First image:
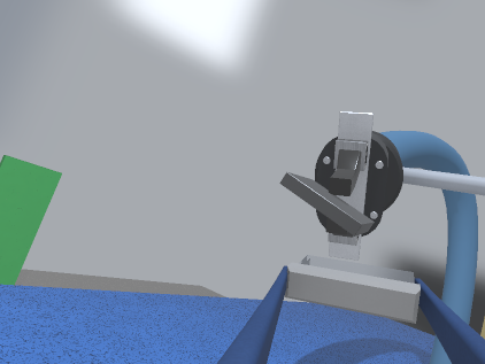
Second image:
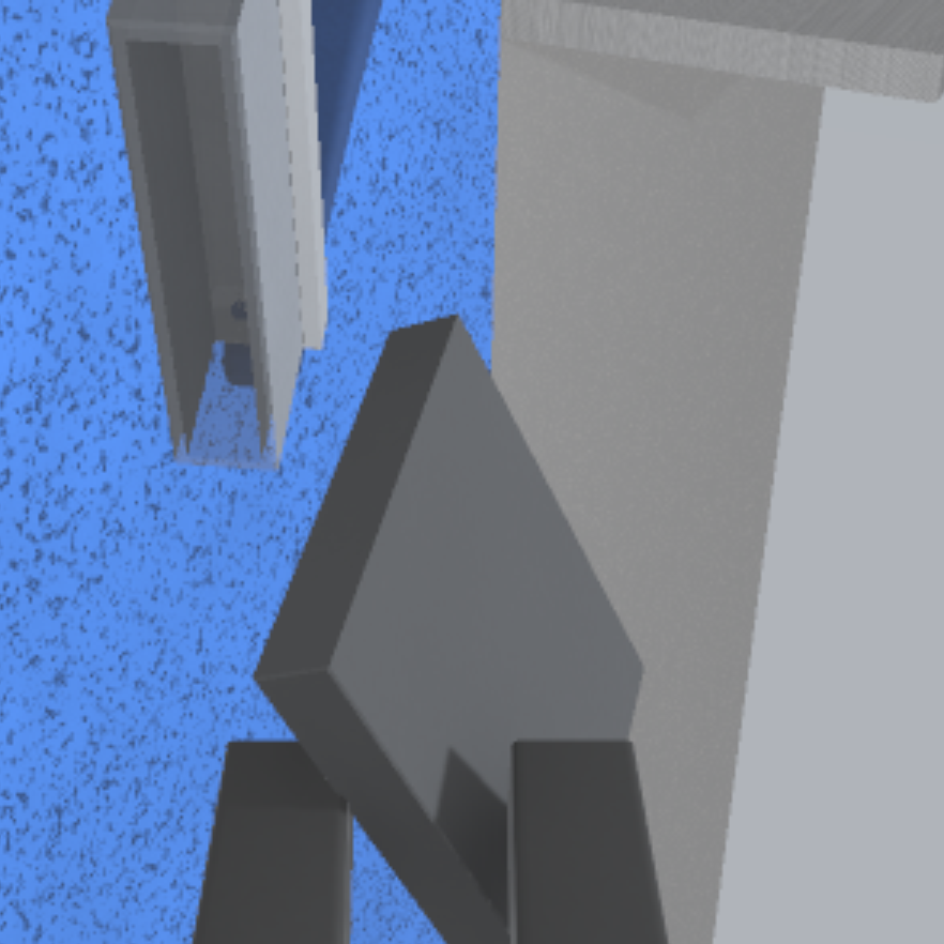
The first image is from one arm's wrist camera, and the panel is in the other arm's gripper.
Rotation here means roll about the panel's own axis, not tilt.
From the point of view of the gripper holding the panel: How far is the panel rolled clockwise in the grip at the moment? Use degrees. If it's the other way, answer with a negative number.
-26
